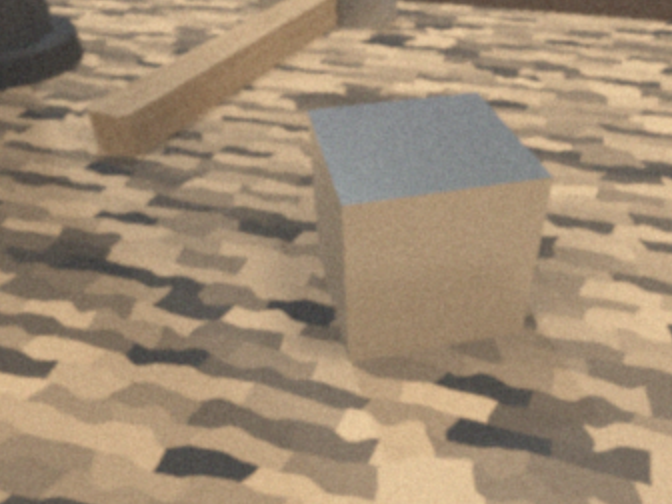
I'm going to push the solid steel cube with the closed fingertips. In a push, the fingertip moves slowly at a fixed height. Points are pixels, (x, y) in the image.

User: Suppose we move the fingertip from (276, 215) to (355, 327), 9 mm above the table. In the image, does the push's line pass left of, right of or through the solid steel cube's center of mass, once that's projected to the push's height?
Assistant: Left of it

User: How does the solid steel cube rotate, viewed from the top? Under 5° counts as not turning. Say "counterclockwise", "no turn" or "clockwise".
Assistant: counterclockwise
